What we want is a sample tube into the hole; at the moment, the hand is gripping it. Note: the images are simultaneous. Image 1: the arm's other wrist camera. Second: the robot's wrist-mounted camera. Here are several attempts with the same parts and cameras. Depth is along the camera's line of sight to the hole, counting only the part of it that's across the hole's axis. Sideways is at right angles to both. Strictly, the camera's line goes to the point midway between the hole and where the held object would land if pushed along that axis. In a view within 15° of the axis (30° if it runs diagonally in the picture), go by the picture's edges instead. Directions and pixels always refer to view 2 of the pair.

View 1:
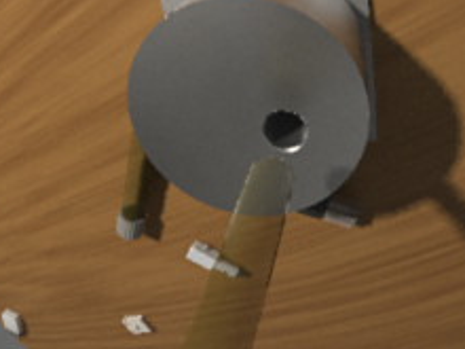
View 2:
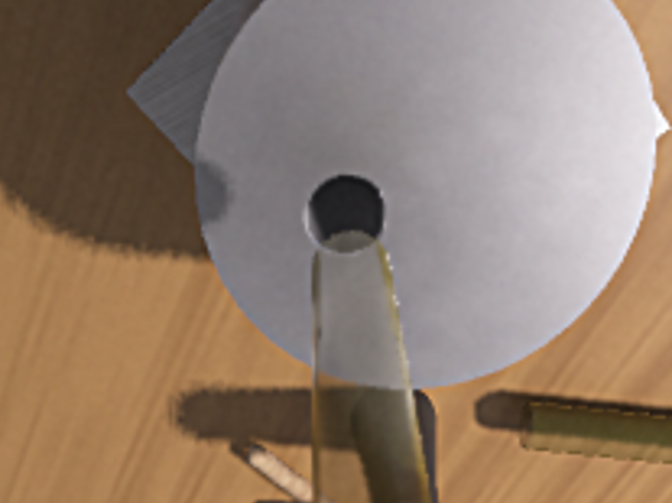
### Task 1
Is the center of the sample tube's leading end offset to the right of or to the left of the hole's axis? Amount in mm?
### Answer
0.0 mm

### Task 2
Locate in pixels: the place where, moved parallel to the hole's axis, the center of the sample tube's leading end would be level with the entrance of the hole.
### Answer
(345, 216)

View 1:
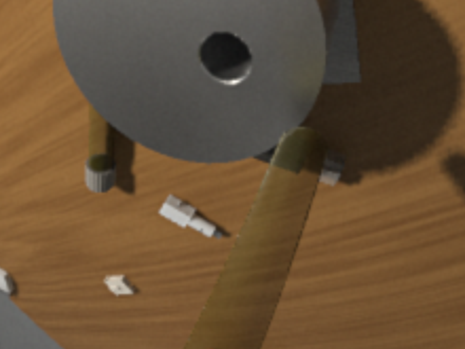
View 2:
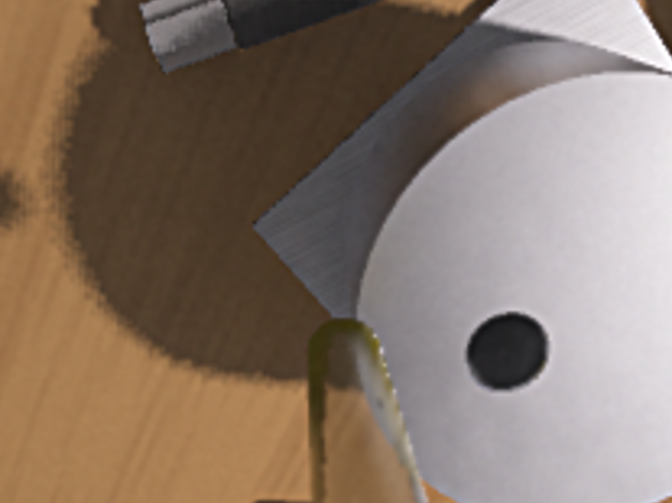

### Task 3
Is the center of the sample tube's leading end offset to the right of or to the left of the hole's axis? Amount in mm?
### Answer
25.0 mm left

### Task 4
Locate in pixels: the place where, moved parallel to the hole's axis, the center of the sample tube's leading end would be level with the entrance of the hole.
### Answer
(341, 336)

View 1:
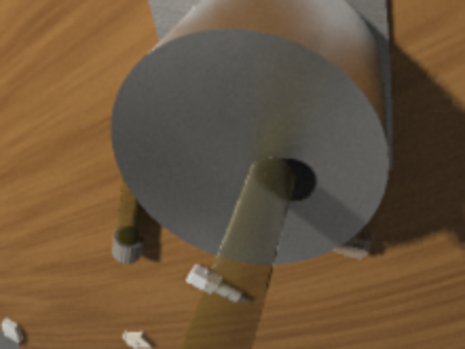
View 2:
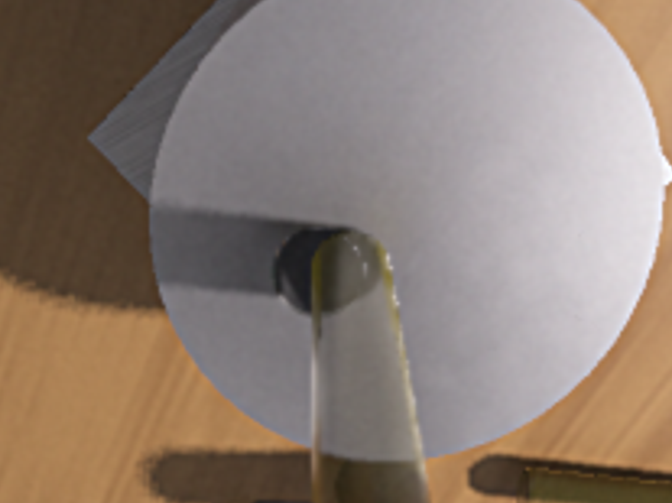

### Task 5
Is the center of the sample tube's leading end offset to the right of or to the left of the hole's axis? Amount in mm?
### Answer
4.9 mm right

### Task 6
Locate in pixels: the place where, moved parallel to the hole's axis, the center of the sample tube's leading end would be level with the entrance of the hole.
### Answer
(350, 266)

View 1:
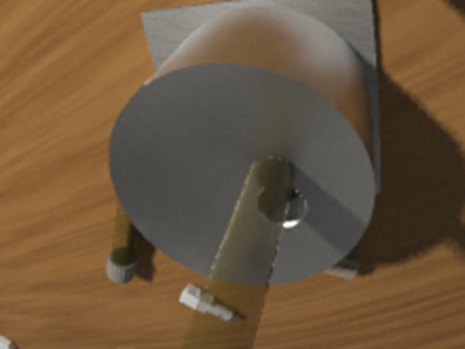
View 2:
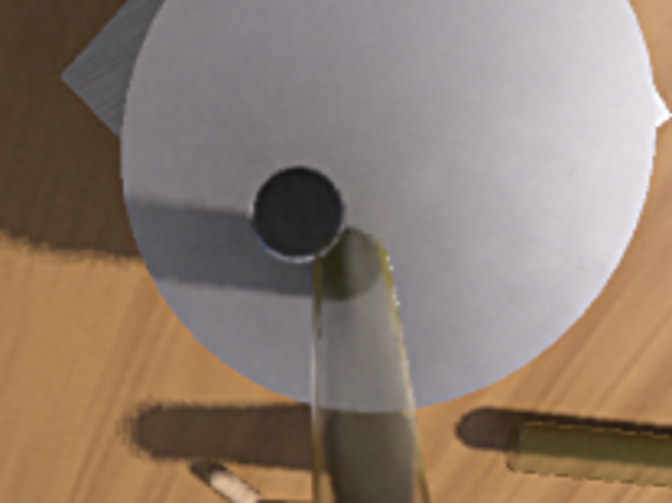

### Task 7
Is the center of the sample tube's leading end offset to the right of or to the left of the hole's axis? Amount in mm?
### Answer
7.6 mm right

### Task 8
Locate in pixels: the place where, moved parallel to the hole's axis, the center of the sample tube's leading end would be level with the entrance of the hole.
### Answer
(350, 265)
